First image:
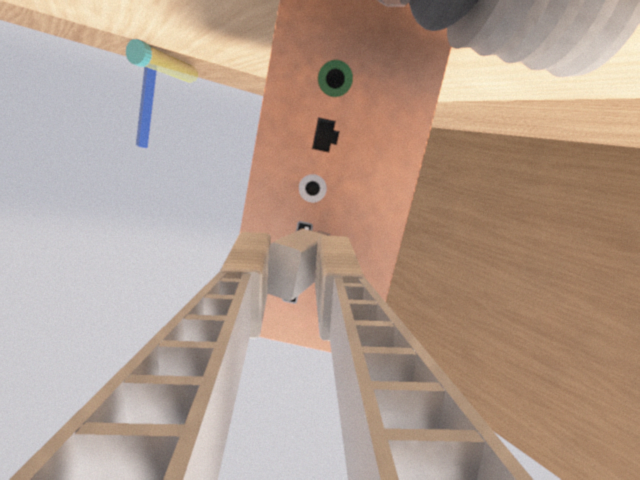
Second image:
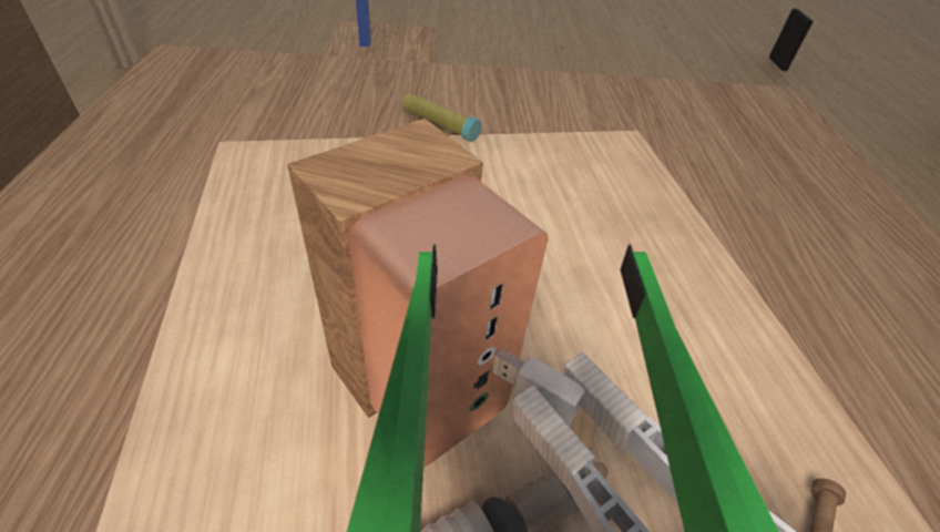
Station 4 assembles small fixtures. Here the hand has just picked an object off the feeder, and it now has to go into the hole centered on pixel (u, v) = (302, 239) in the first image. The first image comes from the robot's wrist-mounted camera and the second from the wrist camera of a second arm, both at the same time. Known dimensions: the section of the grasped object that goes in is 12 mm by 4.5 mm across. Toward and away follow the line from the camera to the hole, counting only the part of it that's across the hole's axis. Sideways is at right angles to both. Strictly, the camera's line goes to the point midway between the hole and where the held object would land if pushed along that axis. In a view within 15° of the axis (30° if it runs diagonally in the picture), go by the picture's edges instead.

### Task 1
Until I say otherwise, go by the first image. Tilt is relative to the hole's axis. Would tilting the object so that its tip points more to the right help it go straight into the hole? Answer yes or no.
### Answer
no
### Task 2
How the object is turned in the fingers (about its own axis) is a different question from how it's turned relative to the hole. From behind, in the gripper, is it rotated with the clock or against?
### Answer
with
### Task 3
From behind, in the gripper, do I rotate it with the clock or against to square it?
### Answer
against
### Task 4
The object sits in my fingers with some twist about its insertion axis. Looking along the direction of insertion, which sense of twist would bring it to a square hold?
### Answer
Counterclockwise
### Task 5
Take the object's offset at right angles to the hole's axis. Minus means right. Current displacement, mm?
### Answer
-8.2 mm
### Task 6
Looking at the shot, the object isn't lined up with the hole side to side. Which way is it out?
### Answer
Right
